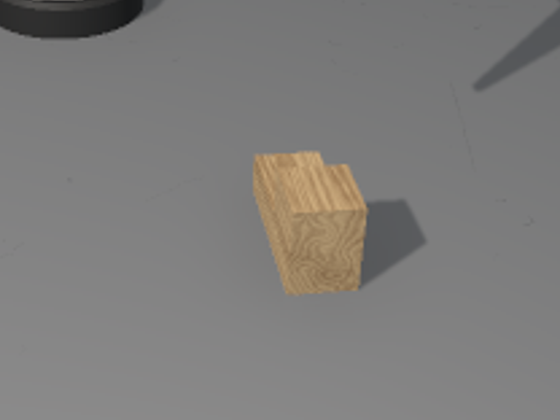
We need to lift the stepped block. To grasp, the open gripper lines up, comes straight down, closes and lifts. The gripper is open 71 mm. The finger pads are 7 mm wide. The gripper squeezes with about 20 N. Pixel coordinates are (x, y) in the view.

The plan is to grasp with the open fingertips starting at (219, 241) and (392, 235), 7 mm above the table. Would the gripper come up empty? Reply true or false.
false
